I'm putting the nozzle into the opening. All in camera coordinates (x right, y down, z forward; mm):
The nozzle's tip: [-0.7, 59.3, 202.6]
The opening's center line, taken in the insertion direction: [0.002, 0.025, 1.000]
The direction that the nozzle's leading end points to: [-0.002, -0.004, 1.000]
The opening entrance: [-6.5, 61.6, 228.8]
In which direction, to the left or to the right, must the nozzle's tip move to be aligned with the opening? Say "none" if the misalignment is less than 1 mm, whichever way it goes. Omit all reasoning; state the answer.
left
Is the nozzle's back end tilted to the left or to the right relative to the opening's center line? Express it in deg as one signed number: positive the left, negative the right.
-0.2
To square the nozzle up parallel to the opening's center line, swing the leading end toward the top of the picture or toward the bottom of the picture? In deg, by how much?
1.7 degrees down
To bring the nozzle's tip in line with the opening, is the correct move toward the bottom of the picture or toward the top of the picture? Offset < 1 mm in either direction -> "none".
down
